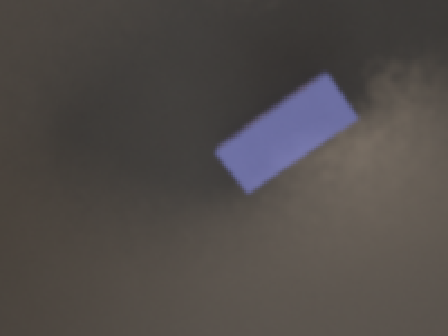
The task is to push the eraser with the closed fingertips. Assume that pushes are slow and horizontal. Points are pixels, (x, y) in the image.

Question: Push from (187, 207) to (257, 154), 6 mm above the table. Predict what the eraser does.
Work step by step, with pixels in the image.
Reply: In the image, it goes mostly right.
The center of mass is at (286, 131).
The push's line passes through the center of mass.
Pushing right, through the center of mass, slides it with almost no turn.
Answer: It slides along with almost no turn.
